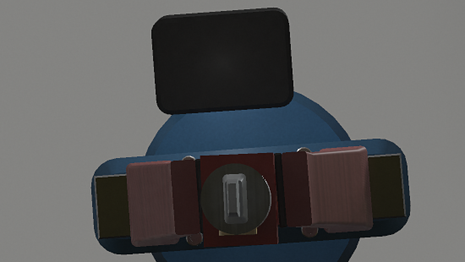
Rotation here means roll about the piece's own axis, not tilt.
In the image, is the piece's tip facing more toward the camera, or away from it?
toward
